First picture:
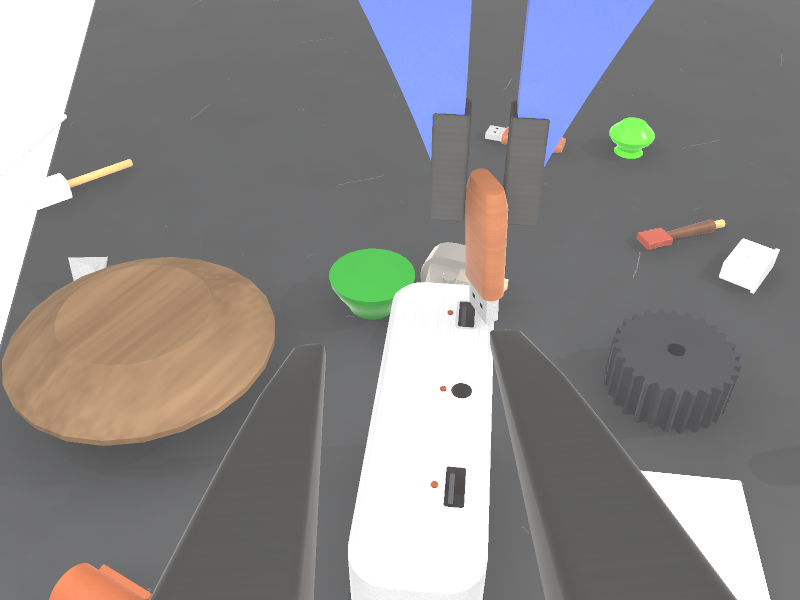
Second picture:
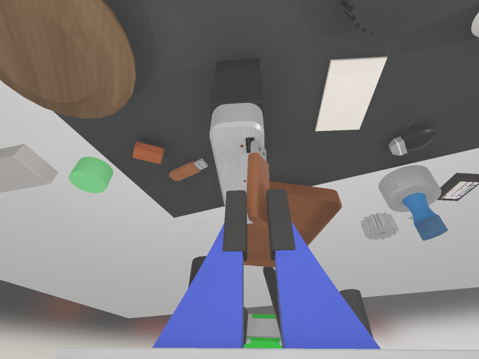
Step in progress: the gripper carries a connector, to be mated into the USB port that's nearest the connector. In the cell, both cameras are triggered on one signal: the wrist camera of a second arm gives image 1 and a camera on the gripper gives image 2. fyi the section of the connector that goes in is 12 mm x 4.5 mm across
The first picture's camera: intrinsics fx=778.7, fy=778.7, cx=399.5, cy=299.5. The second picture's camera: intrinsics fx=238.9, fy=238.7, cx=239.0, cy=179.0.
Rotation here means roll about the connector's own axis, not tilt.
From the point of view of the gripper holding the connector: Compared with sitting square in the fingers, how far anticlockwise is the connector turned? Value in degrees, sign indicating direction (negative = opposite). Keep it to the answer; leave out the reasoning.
29.7

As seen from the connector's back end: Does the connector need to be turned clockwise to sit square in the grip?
yes

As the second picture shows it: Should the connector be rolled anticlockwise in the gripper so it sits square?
no
